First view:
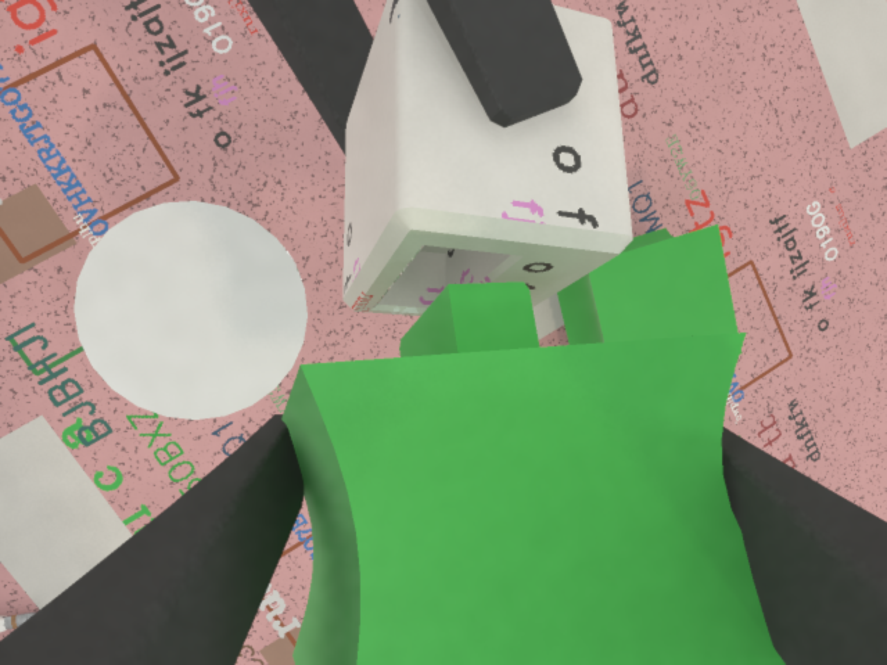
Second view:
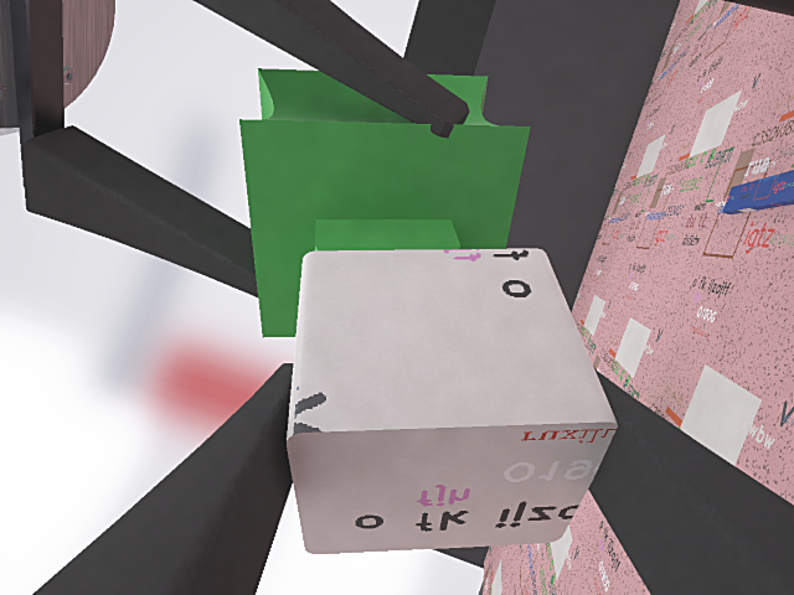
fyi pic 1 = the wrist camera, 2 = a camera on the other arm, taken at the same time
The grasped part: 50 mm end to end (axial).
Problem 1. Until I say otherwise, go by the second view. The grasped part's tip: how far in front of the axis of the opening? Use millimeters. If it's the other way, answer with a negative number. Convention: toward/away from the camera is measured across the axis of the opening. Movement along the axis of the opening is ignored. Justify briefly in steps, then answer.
The second view: tip at (388, 273), opening at (429, 295)
The first view: tip at (455, 313), opening at (438, 286)
Let g be the gap along the axis, d the offset away from the second view's camera, and s the offset to the right in the second view
s ≈ -7.8 mm
In the second view it looks 5.9 mm out along the axis: 0.68 g - 0.73 d - 0.04 s = 5.9
In the first view it looks 4.4 mm out along the axis: 0.95 g + 0.14 d + 0.28 s = 4.4
Solving: g = 7.1 mm, d = -1.1 mm
Final answer: 1.1

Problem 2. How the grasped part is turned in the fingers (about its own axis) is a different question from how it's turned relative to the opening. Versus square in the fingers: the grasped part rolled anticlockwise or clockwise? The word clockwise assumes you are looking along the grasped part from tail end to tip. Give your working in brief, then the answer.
Across its tip, its midline runs from (319, 274) to (455, 273)
Square in the fingers, that would run from (321, 257) to (450, 289)
So it's rolled about 17° clockwise
Final answer: Clockwise

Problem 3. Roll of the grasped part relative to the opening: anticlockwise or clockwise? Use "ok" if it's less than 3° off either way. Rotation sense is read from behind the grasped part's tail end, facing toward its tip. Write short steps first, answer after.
Across its tip, its midline runs from (319, 274) to (455, 273)
Matched to the opening, that would run from (319, 276) to (455, 271)
So it's rolled about 2° anticlockwise
Final answer: ok

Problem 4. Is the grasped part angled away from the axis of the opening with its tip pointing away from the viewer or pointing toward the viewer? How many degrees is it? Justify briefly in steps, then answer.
Tip at (388, 273)
50 mm back along its center line: (372, 174)
If it were straight, that would be at (378, 155)
The difference has a component of 17.5 px away from the viewer
At about 3.24 px/mm, that's 17.5 / 3.24 = 5.4 mm
Its tail end leans asin(5.4 / 50) = 6° that way, so its tip points toward the viewer
Final answer: Toward, 6°

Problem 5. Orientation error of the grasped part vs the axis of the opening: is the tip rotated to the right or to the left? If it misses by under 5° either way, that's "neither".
neither

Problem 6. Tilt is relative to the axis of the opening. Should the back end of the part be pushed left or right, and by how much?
Right, 3°
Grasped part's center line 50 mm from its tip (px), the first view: (505, 653)
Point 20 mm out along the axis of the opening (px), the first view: (440, 401)
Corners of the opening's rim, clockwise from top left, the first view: (427, 248), (515, 257), (446, 314), (377, 309)
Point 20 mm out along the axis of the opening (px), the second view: (419, 236)
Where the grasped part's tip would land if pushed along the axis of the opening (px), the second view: (390, 296)
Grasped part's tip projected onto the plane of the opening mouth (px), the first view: (454, 271)
